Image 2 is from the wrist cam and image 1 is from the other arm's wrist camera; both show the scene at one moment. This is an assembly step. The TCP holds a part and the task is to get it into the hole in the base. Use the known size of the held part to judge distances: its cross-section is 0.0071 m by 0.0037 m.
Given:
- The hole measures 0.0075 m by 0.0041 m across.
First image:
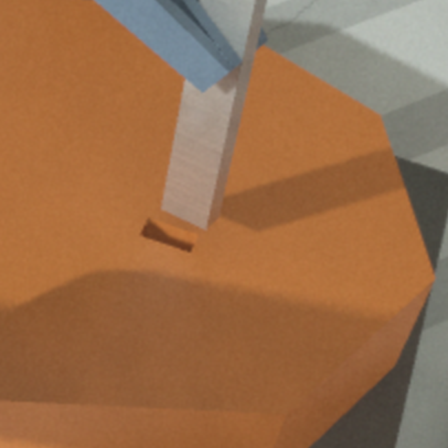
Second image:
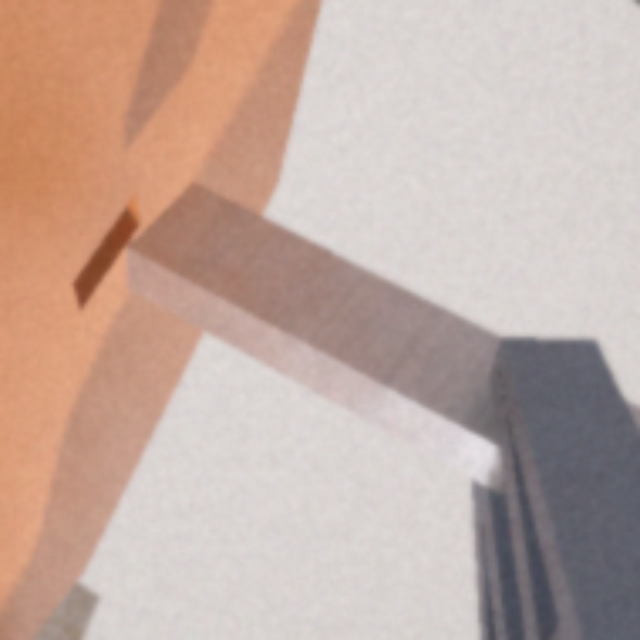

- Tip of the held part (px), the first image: (190, 213)
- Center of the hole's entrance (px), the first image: (169, 235)
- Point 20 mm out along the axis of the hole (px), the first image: (198, 123)
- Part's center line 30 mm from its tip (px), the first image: (228, 23)
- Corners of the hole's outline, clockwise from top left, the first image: (148, 217), (198, 234), (190, 252), (139, 235)
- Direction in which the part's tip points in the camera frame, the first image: [-0.10, 0.76, 0.64]
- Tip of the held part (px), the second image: (160, 234)
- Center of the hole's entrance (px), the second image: (107, 252)
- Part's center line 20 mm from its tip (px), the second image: (441, 382)
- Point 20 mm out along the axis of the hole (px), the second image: (386, 393)
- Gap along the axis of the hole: 3.1 mm
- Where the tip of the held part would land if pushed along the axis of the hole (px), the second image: (118, 214)
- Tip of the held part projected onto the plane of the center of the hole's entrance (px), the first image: (185, 229)

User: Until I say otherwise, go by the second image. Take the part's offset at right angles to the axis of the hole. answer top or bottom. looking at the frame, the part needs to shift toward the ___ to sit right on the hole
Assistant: bottom

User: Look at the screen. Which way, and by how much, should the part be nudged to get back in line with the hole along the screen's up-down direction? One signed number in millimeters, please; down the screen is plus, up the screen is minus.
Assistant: +2.5 mm

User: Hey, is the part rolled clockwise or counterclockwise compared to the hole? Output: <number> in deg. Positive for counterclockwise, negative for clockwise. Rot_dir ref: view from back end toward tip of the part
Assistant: -15

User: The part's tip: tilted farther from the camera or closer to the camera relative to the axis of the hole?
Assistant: Farther

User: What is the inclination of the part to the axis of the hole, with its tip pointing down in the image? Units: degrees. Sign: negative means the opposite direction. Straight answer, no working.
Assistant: -1

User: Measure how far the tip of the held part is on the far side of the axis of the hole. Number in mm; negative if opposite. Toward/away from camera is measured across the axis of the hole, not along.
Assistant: -1.4

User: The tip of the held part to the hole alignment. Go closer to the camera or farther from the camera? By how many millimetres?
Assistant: Farther, 1.4 mm
